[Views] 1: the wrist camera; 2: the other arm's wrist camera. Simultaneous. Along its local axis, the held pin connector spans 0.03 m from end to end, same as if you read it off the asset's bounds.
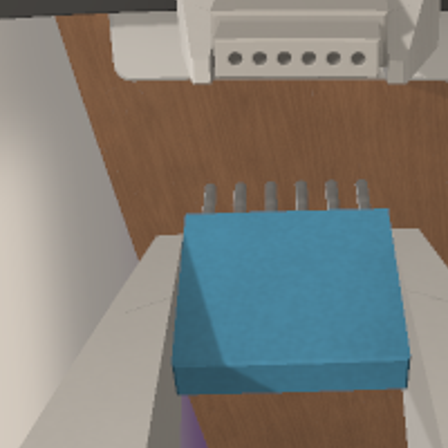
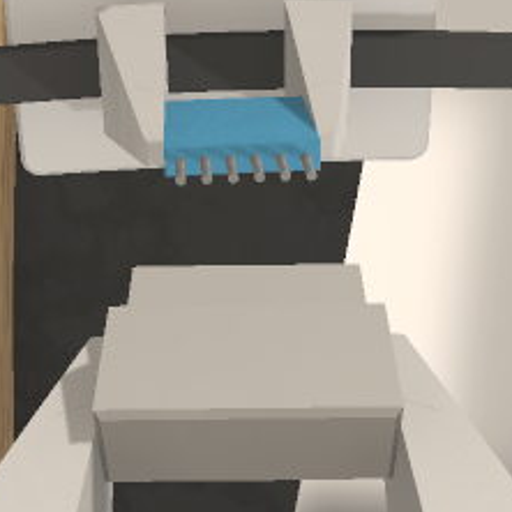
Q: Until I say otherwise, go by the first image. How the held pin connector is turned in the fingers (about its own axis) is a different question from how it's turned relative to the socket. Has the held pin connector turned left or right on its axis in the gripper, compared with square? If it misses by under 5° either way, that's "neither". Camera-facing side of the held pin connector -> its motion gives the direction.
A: neither

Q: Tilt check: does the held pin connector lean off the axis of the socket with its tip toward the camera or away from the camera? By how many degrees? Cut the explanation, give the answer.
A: toward, 8.1°

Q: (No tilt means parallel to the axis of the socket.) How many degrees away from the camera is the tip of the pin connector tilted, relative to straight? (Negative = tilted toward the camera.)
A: -8.1°

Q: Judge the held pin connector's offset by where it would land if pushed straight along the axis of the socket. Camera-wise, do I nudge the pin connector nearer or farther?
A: nearer
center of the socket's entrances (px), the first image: [296, 59]
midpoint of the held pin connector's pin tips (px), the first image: [286, 185]
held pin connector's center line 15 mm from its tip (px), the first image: [288, 272]
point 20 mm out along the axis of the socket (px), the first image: [290, 115]
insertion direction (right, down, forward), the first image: [0.04, -0.59, 0.81]
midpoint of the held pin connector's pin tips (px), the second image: [246, 178]
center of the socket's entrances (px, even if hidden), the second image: [246, 286]
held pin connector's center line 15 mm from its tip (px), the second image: [239, 140]
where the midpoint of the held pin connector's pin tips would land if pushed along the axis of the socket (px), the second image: [248, 318]
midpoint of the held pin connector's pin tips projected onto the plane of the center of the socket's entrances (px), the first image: [296, 87]
